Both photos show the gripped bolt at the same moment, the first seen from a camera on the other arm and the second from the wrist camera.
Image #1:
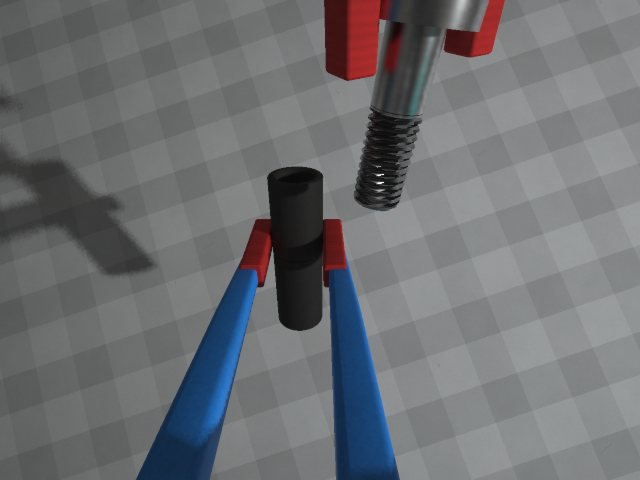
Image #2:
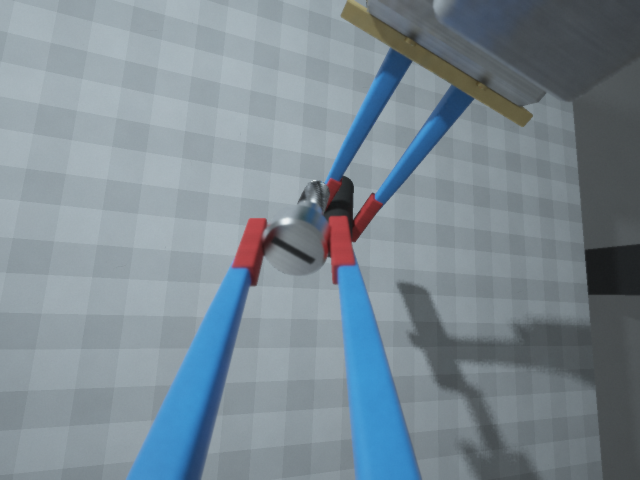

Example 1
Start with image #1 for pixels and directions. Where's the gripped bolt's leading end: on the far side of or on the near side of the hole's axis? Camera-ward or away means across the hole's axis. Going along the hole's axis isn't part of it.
near side
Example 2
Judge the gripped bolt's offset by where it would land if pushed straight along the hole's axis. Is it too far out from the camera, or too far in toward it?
Too far in toward the camera, 25.3 mm.
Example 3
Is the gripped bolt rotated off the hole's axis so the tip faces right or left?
left
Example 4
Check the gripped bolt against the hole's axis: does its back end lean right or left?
right
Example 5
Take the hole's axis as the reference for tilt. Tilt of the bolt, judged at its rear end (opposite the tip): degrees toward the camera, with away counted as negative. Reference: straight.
5°
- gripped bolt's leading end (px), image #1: [375, 200]
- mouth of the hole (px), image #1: [295, 175]
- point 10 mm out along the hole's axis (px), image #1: [294, 144]
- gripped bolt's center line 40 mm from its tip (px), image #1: [419, 12]
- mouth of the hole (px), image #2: [334, 245]
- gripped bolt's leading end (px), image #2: [317, 191]
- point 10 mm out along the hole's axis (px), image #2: [333, 258]
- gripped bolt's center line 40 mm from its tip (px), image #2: [299, 236]
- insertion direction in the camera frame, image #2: [0.09, -0.62, 0.78]
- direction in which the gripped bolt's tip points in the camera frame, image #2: [0.15, -0.51, 0.84]
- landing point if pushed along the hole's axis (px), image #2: [317, 189]
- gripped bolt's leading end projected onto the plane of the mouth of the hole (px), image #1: [374, 209]
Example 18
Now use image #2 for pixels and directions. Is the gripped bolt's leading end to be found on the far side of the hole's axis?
no
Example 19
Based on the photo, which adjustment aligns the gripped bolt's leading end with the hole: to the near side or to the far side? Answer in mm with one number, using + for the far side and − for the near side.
32.2
